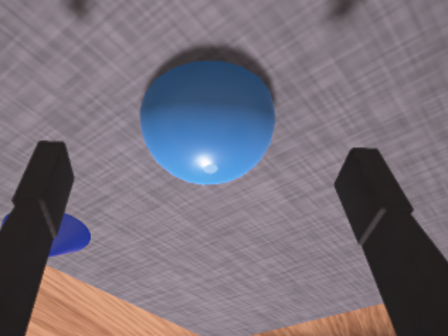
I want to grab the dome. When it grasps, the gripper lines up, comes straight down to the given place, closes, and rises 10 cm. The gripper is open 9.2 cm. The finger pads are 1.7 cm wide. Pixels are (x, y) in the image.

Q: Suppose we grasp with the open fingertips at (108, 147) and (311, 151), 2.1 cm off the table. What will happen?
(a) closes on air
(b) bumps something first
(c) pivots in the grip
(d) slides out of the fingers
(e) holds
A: d
